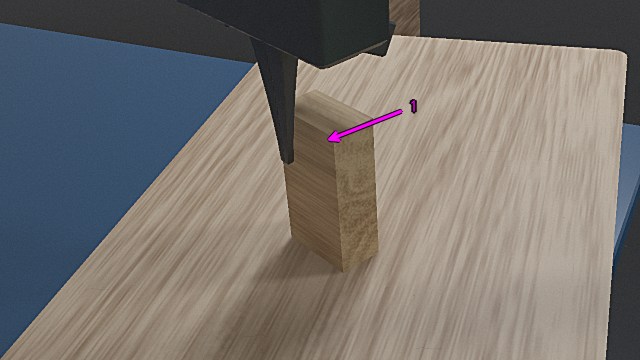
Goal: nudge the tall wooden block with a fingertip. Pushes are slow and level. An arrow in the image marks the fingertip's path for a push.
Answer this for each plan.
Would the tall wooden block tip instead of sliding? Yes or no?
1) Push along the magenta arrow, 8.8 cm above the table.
Yes
